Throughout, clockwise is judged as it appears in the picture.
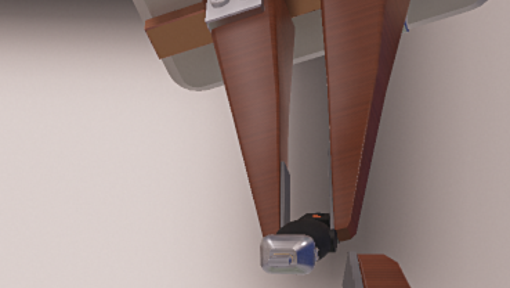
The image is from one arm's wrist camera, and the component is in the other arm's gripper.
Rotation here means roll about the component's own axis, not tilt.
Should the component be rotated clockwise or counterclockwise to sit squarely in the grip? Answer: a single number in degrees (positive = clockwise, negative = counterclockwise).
-15.2
